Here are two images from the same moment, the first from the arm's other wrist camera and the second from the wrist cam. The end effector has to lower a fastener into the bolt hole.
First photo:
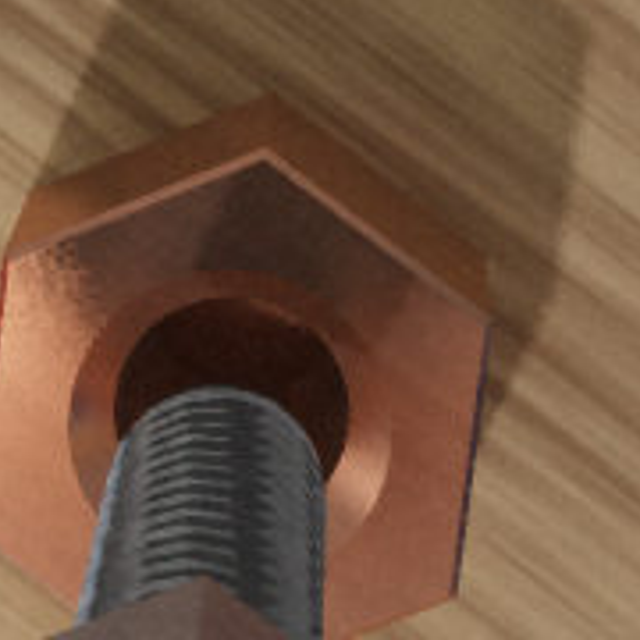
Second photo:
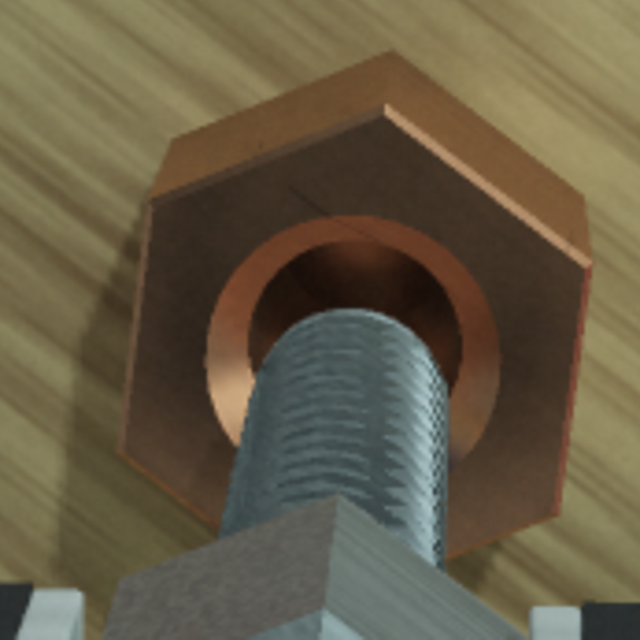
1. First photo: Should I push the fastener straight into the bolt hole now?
Yes. It's lined up and straight, so push it straight in.
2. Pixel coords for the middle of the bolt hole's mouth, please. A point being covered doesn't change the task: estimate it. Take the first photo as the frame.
(229, 428)
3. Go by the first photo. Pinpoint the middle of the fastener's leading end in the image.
(218, 488)
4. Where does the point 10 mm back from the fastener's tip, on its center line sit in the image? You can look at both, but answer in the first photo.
(205, 583)
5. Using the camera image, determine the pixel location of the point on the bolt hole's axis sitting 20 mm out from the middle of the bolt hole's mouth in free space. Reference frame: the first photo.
(205, 616)
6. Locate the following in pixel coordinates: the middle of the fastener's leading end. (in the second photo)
(350, 401)
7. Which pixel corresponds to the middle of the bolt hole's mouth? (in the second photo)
(352, 361)
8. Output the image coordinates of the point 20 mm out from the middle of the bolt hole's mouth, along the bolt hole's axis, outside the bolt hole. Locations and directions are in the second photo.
(329, 541)
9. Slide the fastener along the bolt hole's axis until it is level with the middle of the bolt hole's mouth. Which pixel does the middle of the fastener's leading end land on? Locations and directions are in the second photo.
(356, 353)
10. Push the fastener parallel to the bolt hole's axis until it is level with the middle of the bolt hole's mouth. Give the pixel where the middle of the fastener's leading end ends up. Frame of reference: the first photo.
(225, 437)
